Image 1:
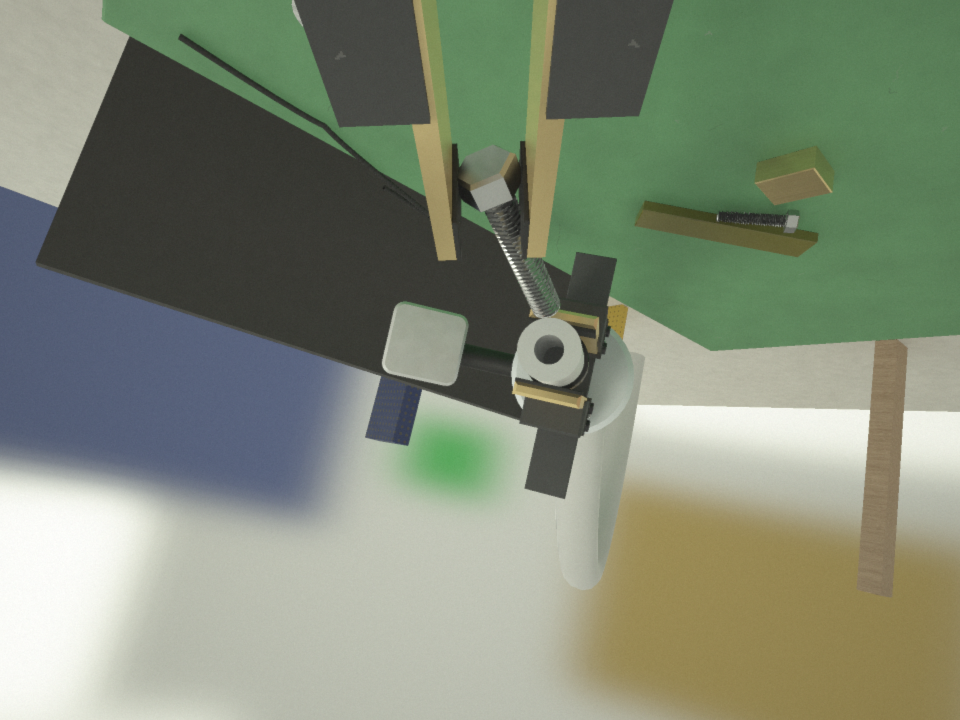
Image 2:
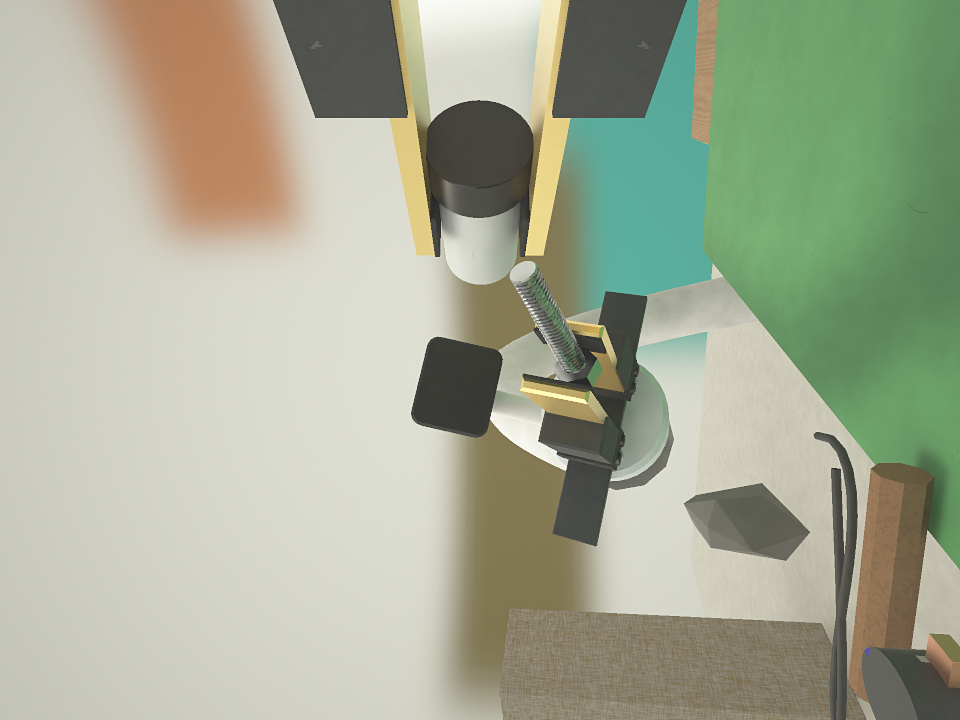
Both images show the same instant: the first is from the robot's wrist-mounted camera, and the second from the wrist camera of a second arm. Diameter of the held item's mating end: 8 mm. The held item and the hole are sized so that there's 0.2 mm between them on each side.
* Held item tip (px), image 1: (546, 307)
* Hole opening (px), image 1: (549, 349)
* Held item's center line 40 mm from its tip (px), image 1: (494, 192)
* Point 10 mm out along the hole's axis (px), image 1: (545, 345)
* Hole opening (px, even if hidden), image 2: (481, 253)
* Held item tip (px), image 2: (522, 271)
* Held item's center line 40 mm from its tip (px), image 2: (573, 361)
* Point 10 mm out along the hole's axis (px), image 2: (481, 273)
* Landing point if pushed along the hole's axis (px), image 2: (523, 261)
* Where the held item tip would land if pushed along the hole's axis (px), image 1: (548, 310)
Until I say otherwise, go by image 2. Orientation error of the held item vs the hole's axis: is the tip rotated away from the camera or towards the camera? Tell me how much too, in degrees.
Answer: Away, 19°
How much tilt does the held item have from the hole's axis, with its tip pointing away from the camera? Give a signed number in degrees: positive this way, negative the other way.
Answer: 19
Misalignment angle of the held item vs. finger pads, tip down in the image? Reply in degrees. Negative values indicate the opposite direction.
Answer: -20
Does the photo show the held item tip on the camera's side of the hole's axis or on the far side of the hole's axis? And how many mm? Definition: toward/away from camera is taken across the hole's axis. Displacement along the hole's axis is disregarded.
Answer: Camera's side, 2.0 mm
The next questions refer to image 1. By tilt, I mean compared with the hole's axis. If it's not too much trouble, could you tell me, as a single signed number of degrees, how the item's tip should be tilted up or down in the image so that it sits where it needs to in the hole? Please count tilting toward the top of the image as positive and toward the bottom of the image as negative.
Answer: +29°
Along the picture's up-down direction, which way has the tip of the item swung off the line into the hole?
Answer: Downward
